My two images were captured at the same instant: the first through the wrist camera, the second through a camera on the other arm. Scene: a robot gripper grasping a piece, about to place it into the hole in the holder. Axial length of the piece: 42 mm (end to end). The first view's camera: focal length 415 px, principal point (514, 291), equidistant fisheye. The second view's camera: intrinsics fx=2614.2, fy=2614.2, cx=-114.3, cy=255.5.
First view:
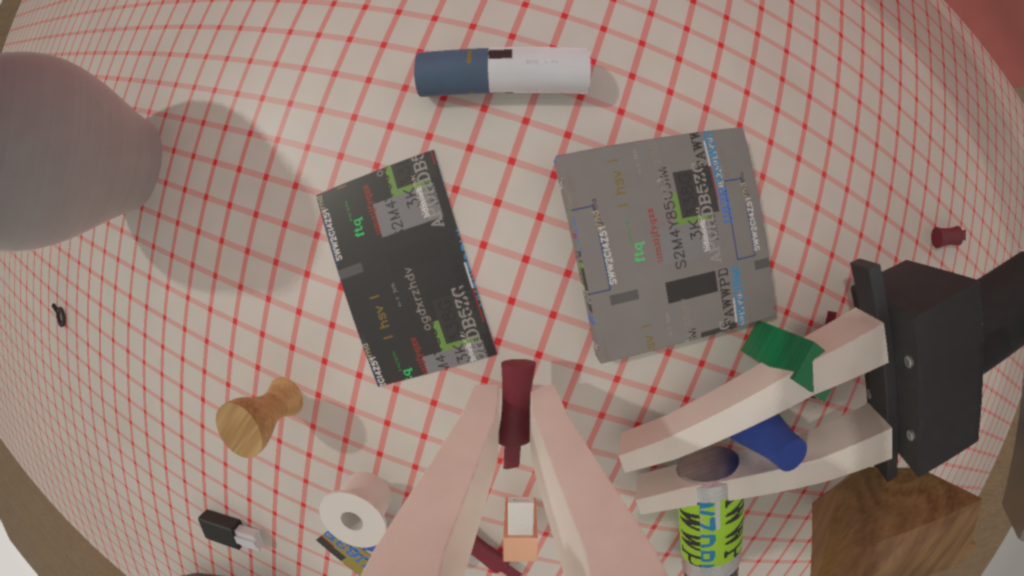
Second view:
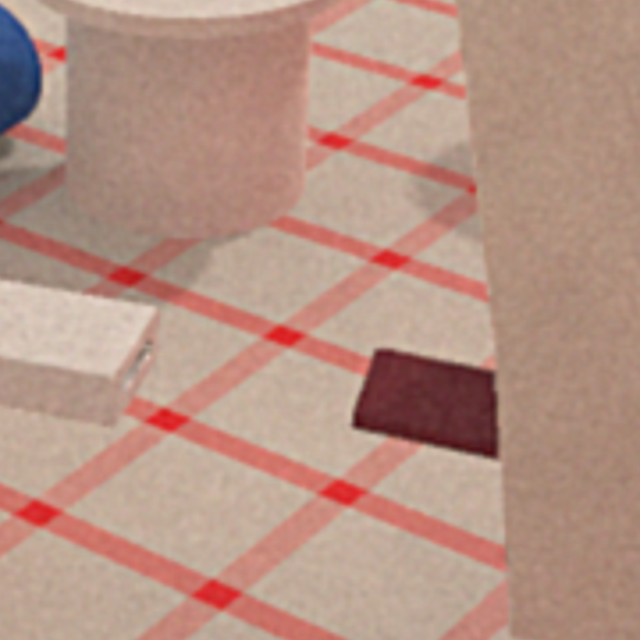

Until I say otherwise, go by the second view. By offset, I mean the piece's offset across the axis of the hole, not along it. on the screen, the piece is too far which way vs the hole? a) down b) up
b
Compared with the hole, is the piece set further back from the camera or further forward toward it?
Further back
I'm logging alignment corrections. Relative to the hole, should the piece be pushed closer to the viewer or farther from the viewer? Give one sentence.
It should be pushed closer to the viewer.
